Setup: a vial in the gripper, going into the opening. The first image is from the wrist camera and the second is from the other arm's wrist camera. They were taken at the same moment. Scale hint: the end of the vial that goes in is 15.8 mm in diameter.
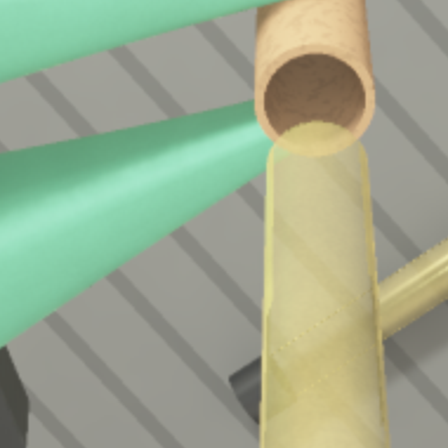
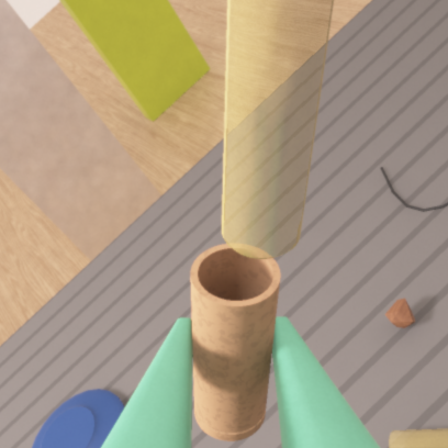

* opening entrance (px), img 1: (314, 101)
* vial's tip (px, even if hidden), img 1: (317, 165)
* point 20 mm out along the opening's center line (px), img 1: (317, 163)
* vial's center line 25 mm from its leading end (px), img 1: (319, 252)
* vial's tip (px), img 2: (260, 234)
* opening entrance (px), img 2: (235, 273)
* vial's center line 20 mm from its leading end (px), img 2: (267, 150)
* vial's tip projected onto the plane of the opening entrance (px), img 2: (257, 275)
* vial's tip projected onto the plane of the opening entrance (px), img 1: (315, 129)
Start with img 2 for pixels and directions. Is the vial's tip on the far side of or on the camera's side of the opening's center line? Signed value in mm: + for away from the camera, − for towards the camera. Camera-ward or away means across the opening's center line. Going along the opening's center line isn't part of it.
-0.4
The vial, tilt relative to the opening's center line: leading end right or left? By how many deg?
0°
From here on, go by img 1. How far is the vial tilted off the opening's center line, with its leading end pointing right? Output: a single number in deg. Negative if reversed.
0
